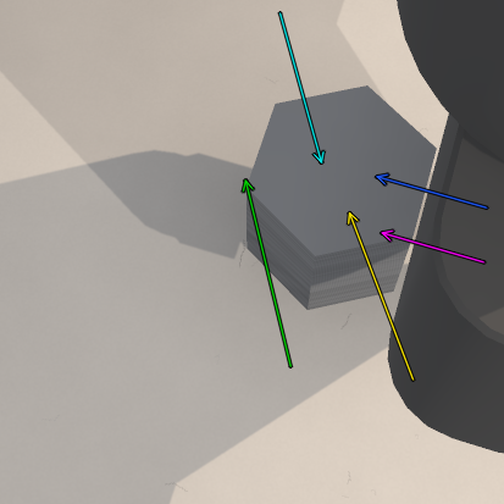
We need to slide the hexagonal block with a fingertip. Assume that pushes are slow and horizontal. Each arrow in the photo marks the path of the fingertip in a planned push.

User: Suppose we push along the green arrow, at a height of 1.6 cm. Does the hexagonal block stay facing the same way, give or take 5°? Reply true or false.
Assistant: false
